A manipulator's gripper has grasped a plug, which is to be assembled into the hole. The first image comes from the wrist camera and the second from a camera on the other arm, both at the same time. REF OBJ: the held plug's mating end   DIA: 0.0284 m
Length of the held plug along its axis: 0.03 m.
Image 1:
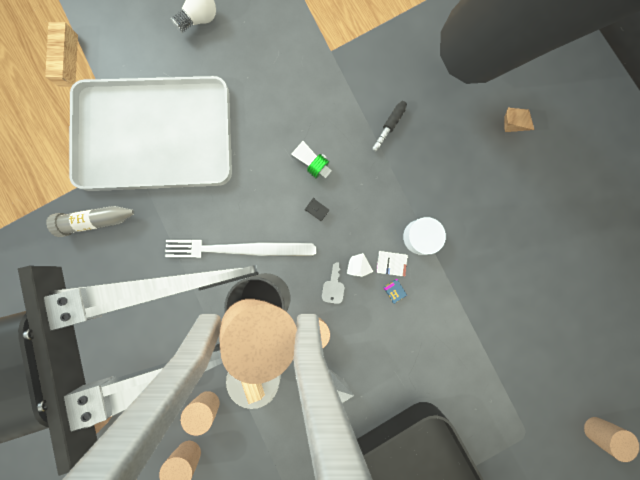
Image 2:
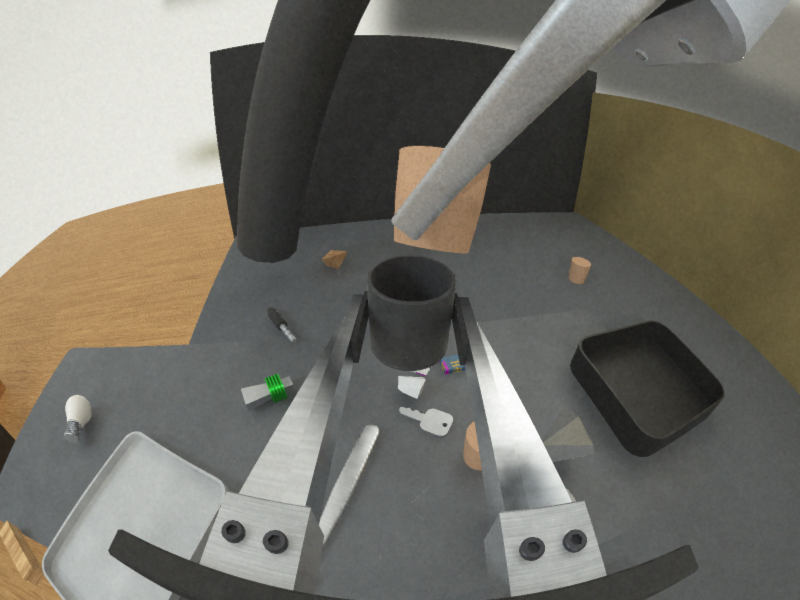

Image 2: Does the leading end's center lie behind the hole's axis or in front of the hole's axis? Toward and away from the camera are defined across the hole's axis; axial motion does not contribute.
In front

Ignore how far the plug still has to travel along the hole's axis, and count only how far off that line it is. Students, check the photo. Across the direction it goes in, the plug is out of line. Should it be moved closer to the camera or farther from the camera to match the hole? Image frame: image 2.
Farther

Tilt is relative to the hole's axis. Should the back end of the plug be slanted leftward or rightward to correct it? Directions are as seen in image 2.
It should be slanted leftward.

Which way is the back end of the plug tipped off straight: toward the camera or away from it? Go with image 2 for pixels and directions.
The back end is tipped away from the camera.

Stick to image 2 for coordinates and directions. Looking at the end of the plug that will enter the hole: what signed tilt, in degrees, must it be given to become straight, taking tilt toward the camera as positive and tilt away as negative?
-23°

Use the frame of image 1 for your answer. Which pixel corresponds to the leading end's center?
(247, 325)

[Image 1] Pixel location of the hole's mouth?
(254, 307)

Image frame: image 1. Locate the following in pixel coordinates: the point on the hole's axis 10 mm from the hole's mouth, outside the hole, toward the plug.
(249, 310)

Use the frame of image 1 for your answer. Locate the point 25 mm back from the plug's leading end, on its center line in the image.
(258, 340)

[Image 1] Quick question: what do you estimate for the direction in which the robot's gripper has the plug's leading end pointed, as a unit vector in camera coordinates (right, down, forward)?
[-0.40, 0.04, 0.92]

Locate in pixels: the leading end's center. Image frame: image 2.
(431, 245)

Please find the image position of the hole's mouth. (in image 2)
(411, 276)

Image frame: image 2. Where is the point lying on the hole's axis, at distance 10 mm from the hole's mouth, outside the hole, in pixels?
(412, 252)

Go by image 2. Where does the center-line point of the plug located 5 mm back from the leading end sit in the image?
(433, 231)

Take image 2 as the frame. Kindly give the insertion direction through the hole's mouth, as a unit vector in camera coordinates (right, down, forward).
[-0.02, 0.81, 0.59]

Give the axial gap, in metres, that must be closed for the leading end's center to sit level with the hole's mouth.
0.013 m

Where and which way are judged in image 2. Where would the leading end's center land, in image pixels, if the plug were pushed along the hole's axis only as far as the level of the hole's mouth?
(428, 279)

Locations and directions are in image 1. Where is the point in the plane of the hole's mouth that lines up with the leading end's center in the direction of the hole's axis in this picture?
(254, 319)
